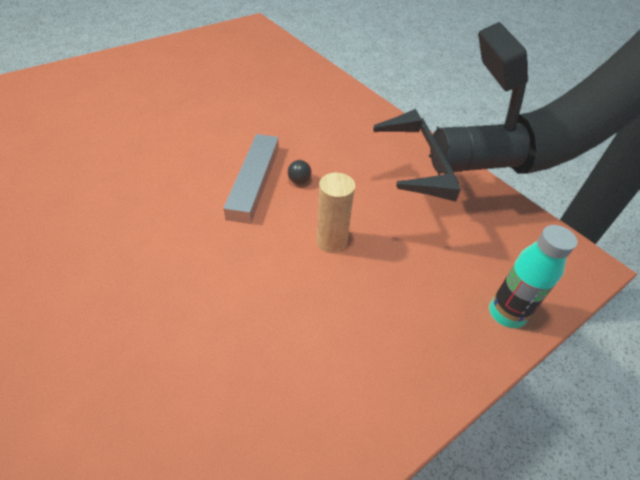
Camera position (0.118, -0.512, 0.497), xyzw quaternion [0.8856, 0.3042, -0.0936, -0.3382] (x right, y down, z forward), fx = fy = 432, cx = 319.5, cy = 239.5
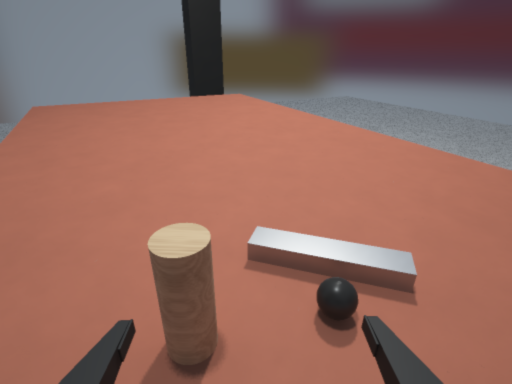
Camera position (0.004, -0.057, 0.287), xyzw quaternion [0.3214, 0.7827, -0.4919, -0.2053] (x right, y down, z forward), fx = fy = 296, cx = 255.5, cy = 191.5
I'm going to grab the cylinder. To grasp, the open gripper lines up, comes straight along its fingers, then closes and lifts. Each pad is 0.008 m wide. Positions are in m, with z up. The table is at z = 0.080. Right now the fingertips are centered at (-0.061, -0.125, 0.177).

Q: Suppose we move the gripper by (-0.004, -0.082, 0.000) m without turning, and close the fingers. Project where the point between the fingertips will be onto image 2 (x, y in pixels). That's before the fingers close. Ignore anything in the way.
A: (164, 242)

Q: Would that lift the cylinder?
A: Yes

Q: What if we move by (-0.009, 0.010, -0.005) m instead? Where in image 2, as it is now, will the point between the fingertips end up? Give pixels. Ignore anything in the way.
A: (279, 333)

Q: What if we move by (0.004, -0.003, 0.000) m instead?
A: (238, 324)

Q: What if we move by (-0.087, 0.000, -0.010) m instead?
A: (346, 256)

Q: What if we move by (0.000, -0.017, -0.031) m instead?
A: (228, 346)

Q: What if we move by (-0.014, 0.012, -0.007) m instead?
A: (289, 333)

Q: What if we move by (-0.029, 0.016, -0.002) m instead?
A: (316, 311)
